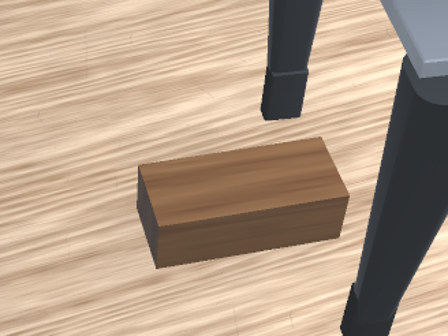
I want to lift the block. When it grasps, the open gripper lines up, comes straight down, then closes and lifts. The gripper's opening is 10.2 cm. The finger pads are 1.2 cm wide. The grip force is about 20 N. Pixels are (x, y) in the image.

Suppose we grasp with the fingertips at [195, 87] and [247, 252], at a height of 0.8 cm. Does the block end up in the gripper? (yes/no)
yes
